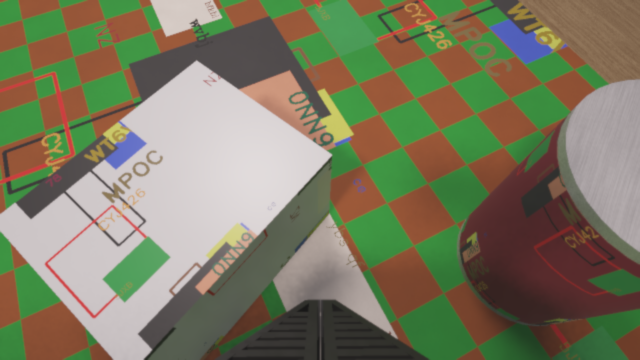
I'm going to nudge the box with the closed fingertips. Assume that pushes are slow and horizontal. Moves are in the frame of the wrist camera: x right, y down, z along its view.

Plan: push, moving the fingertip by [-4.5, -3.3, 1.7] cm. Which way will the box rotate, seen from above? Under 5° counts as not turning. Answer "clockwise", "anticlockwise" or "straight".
straight

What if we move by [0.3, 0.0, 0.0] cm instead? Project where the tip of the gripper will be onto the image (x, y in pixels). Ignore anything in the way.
[328, 317]

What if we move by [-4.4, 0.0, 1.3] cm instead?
[215, 305]

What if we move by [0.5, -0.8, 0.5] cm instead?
[333, 293]
